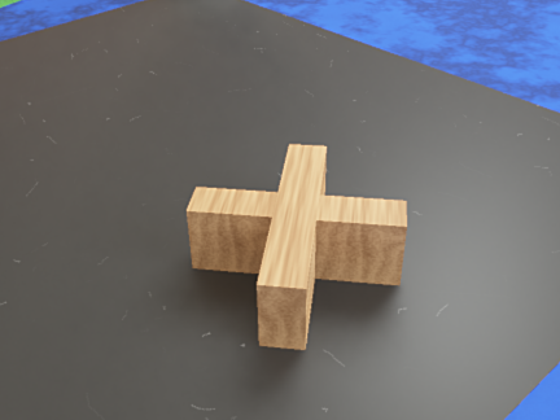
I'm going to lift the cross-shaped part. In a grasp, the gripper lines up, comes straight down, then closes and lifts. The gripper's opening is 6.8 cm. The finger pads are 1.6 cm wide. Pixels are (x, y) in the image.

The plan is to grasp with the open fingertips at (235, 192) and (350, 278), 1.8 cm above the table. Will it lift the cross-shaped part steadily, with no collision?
Yes
